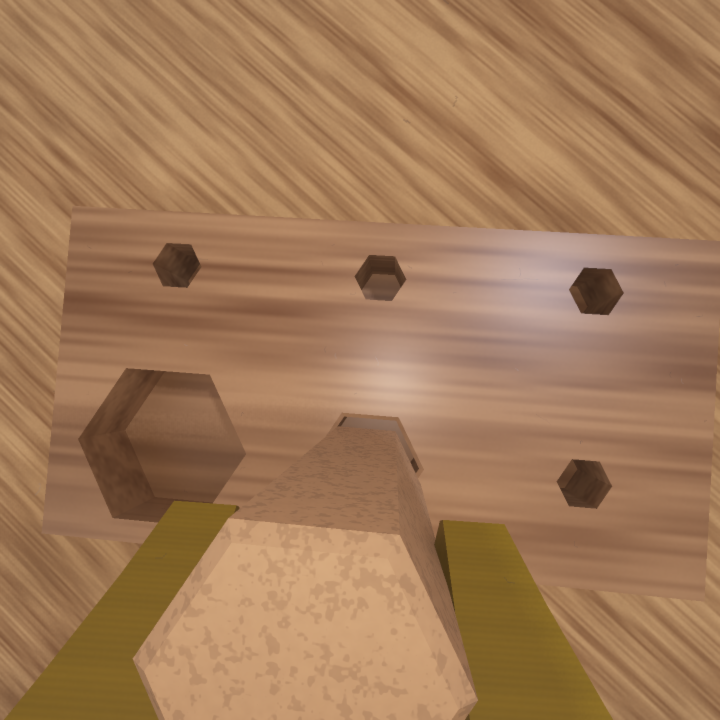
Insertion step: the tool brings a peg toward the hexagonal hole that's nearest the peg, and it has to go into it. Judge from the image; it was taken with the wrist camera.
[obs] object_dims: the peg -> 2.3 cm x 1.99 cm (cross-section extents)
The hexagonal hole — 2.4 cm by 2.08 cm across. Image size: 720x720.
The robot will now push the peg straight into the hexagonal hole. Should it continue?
Yes. It's lined up and straight, so push it straight in.
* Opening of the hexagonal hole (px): x=366, y=464
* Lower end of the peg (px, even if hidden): x=363, y=477
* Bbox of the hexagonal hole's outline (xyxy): [317, 417, 416, 512]
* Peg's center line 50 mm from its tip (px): x=336, y=565
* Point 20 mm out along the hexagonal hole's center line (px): x=361, y=481
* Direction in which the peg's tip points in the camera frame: [0.07, 0.04, 1.00]
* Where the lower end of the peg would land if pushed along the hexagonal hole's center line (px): x=366, y=466
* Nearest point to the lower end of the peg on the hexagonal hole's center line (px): x=362, y=475
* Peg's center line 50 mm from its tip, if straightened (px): x=336, y=566
